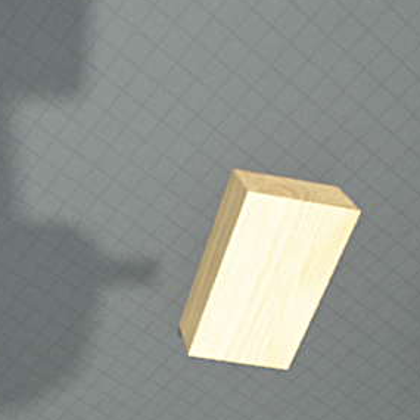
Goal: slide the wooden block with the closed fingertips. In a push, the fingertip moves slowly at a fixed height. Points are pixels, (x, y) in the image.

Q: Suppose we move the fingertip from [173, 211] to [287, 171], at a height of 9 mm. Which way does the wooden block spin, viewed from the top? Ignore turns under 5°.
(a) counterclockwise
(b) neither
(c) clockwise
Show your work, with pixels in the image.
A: In the image, it goes mostly right.
The center of mass is at [261, 273].
The push's line passes above the center of mass.
Pushing right, above the center of mass, turns it clockwise.
Answer: c
